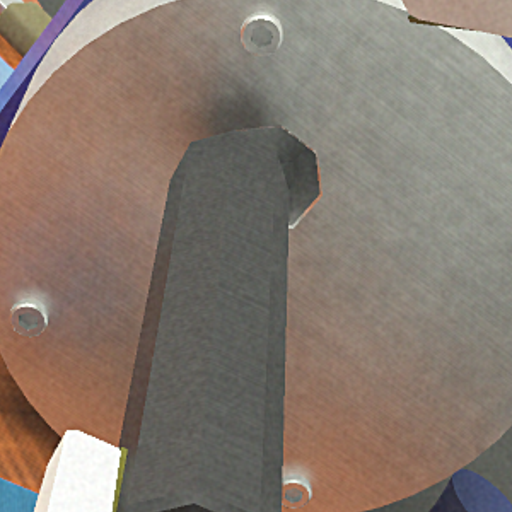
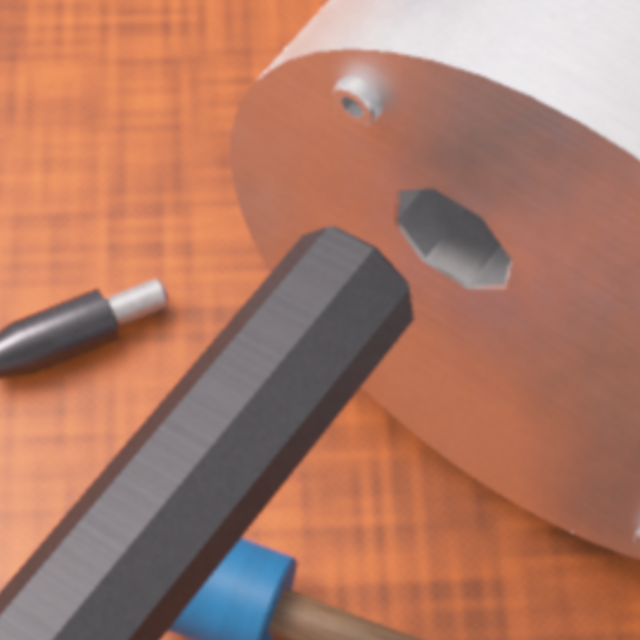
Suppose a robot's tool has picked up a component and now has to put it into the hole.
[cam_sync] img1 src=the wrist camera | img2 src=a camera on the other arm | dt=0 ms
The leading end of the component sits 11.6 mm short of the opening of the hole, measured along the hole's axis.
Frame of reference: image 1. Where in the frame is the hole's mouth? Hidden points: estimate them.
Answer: x=264, y=180

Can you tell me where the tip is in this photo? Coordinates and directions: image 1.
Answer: x=230, y=183

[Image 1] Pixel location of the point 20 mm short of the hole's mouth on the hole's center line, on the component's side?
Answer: x=261, y=231

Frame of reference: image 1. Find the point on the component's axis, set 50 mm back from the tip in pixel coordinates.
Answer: x=213, y=338

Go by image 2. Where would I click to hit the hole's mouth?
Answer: x=451, y=240

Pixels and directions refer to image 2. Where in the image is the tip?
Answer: x=362, y=271

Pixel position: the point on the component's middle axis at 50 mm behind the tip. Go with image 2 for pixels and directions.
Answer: x=135, y=548

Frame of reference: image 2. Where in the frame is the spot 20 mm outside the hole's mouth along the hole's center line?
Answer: x=369, y=342

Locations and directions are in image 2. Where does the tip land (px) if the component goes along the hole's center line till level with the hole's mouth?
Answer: x=410, y=213

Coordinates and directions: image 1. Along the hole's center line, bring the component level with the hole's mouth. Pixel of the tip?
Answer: x=233, y=154

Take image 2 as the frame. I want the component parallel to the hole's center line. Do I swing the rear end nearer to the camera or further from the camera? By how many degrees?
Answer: 0°

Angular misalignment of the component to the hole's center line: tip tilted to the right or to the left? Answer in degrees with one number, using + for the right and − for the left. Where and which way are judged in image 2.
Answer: 0

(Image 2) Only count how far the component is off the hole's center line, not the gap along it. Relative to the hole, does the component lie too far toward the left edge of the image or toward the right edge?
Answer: It lies too far toward the left edge.

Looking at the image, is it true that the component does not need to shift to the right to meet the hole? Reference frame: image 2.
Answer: No

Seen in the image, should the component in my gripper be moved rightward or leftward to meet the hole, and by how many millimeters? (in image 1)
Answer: Rightward, 5.6 mm

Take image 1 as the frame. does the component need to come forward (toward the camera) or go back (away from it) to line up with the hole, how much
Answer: back, 4.1 mm

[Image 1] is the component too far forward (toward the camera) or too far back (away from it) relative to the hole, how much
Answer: too far forward, 4.1 mm
